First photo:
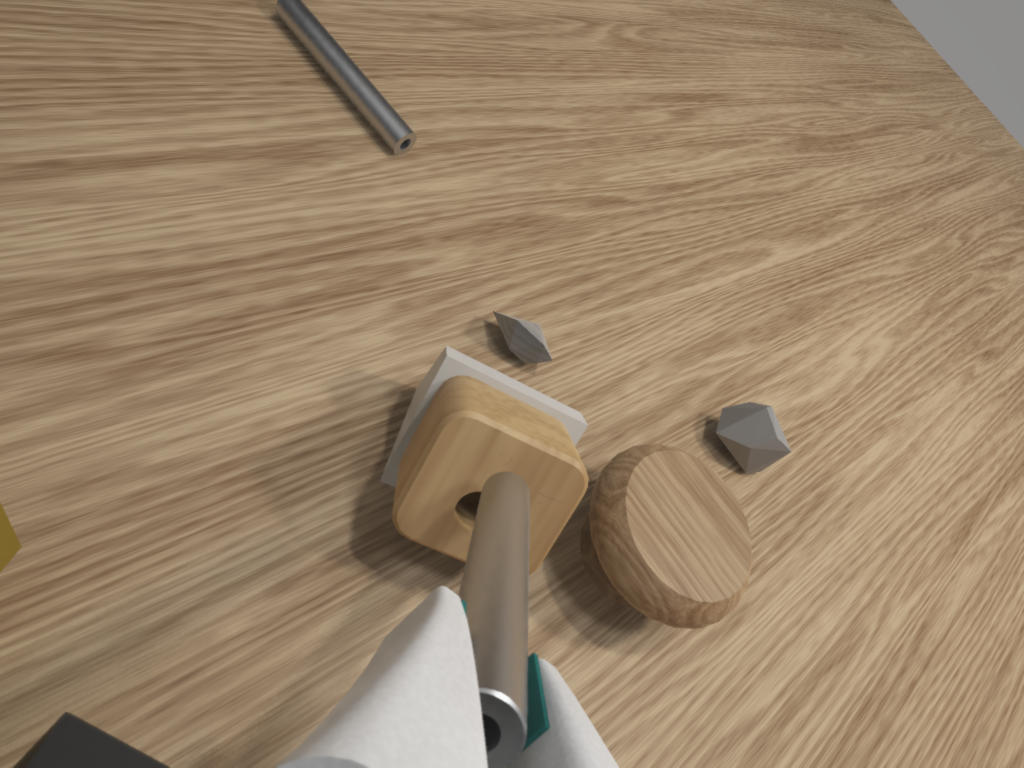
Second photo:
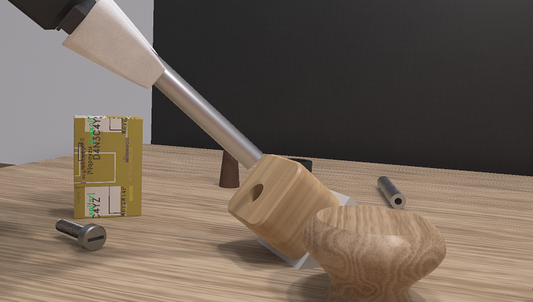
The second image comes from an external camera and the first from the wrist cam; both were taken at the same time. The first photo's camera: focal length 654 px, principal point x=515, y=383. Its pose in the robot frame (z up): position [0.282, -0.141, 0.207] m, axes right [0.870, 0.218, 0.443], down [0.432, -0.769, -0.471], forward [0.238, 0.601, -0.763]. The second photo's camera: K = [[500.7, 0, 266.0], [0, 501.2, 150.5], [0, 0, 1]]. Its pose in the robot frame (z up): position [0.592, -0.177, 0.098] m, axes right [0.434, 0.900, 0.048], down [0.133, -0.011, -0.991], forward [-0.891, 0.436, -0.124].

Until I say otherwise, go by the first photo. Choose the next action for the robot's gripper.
Swing the gripped tube's rear end 7° right and 8° away from the camera, pivoting on its leading end. Move the gripped tube 8.5 mm left and 11.2 mm away from the camera. Then slide it straight in.
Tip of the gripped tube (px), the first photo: x=505, y=494
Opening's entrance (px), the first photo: x=477, y=512
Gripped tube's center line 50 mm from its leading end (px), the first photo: x=495, y=584
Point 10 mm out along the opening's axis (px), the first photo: x=479, y=530
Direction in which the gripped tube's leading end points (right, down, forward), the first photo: [0.03, -0.18, 0.98]
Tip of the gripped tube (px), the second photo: x=254, y=160
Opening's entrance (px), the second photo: x=254, y=193
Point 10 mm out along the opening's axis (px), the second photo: x=242, y=183
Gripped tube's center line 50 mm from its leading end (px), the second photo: x=189, y=100
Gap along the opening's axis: 12.9 mm
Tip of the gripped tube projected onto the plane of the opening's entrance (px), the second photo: x=269, y=174
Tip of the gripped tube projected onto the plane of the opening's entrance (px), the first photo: x=501, y=473
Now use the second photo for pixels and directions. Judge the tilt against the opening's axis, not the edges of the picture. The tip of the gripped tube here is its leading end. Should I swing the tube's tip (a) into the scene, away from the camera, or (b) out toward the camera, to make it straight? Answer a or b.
a
